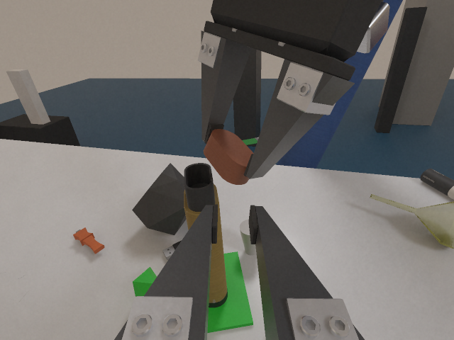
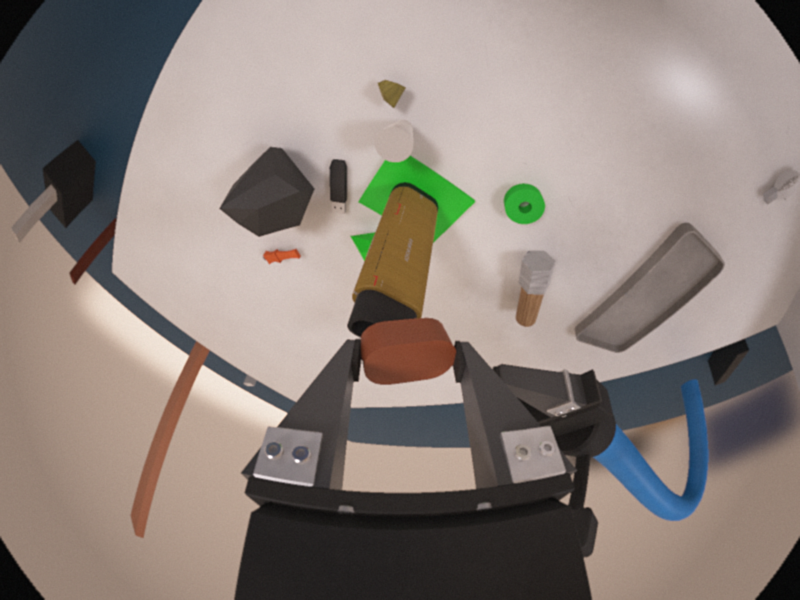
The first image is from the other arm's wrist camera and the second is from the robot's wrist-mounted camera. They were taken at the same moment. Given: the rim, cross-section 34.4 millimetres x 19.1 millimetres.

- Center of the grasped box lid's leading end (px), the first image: (225, 164)
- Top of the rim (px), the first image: (198, 175)
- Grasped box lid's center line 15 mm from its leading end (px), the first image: (235, 146)
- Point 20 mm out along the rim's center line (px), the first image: (194, 149)
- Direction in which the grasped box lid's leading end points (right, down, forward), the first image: [-0.41, 0.73, 0.54]
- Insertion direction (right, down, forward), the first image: [0.06, 0.85, 0.52]
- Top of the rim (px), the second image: (379, 336)
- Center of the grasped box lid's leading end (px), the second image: (403, 339)
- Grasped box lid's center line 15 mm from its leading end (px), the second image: (411, 364)
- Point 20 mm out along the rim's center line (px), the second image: (370, 372)
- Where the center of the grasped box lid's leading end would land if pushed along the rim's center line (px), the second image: (406, 324)
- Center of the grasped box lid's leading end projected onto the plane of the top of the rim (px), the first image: (226, 175)

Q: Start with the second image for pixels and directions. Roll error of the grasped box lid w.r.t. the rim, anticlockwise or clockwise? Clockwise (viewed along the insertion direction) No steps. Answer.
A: Anticlockwise

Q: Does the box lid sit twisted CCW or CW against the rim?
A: It sits twisted 29° CCW.

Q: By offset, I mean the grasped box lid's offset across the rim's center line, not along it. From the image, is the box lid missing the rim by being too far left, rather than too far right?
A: No

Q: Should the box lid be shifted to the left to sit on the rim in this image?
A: Yes

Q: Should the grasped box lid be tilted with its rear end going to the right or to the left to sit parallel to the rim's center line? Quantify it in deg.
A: Left, 18°

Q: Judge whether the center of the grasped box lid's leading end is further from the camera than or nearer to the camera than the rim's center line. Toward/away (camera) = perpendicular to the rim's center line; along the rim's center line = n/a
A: Nearer

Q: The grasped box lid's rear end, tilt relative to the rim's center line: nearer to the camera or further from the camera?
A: Nearer

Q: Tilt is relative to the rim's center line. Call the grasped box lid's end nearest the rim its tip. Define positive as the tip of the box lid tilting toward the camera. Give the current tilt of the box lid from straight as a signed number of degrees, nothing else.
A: -21

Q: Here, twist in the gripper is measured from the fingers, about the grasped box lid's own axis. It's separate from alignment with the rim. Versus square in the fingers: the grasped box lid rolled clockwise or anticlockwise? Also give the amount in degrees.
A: 0°

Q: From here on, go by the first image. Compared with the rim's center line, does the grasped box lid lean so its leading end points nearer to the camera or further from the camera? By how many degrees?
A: Further, 9°

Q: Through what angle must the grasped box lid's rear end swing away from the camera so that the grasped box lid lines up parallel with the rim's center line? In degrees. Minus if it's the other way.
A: +9

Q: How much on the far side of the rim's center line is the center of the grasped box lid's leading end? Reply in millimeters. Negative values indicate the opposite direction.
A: -3.3

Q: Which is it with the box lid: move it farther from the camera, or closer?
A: Move it farther from the camera, 3.3 mm.
